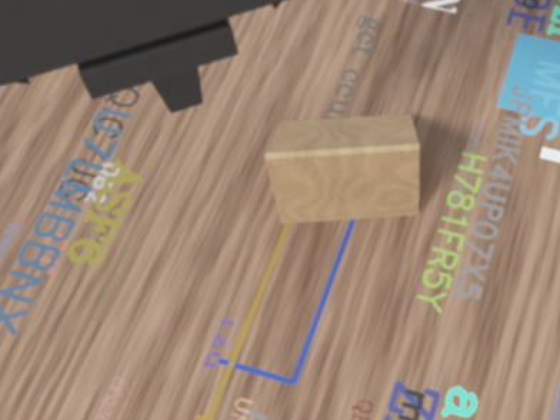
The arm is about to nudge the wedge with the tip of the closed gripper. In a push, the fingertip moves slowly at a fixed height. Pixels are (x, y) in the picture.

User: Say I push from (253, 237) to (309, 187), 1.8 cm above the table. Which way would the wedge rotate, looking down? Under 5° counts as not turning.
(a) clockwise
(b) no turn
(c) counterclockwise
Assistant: a
